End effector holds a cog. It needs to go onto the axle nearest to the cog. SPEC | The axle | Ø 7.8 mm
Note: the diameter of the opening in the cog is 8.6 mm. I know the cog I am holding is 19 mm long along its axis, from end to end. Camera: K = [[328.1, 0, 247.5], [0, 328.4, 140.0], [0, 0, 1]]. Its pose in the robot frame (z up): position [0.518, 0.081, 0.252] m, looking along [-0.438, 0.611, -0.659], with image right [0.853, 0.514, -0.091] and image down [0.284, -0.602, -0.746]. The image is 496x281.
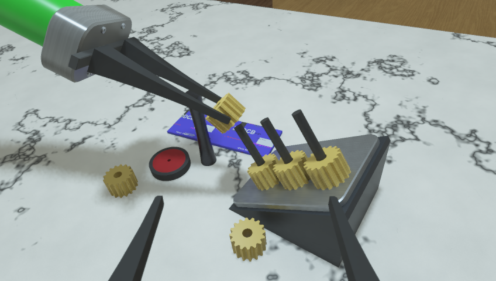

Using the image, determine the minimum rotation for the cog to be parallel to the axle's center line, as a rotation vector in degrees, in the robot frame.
[-8, 12, -6]
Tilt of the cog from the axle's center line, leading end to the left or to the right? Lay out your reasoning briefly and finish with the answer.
Leading end at (233, 120)
10 mm back along its center line: (225, 112)
If it were straight, that would be at (227, 110)
The difference has a component of 3.2 px to the left
At about 1.19 px/mm, that's 3.2 / 1.19 = 2.7 mm
Its rear end leans asin(2.7 / 10) = 16° that way, so its leading end points to the right
Answer: Right
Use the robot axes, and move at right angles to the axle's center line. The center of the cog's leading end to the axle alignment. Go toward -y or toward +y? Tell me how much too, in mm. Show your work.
Move to the right ≈ 0.2 mm, along [0.57, 0.76, 0.32]
Move away from the viewer ≈ 1.3 mm, along [-0.64, 0.65, -0.42]
y: 0.2 × 0.76 + 1.3 × 0.65 = 1.0 mm
Answer: +y, 1.0 mm
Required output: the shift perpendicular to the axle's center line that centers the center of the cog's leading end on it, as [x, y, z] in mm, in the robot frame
[-0.7, 1.0, -0.5]
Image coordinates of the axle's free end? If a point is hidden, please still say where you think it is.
(237, 126)
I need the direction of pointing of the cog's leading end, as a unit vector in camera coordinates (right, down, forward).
[0.72, 0.64, 0.26]
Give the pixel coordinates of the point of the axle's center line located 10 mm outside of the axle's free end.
(231, 116)
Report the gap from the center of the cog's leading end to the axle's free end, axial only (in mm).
6.5 mm
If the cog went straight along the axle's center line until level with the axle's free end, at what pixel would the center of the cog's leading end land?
(237, 126)
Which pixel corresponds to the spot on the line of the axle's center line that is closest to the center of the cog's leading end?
(233, 120)
